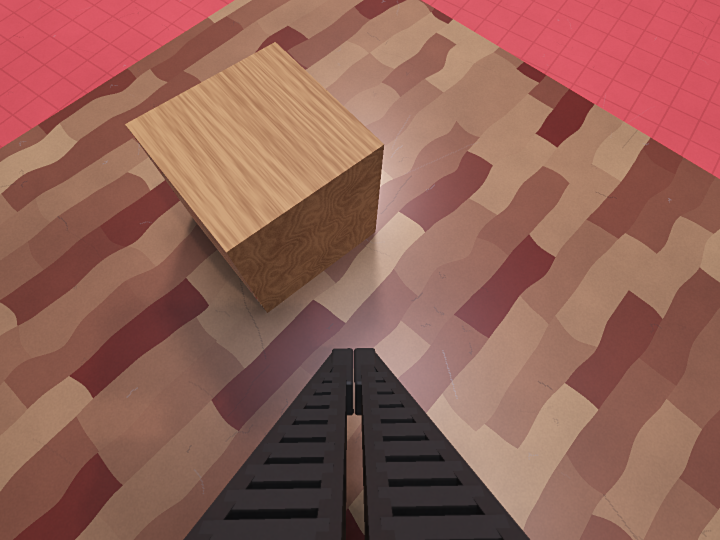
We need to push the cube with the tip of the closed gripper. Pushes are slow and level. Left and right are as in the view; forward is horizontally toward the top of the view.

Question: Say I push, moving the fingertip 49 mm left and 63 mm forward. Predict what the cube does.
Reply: It slides, and turns clockwise by about 40° (seen from above).

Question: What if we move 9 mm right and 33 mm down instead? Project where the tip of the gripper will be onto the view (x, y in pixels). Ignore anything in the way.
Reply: (377, 378)

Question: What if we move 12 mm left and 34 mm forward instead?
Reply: (315, 255)

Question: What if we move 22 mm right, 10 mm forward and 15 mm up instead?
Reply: (438, 316)

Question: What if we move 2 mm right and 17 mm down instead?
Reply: (360, 372)

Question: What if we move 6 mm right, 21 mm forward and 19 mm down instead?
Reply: (371, 311)

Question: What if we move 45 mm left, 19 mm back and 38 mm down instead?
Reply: (226, 435)

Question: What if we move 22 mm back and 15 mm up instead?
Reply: (353, 448)
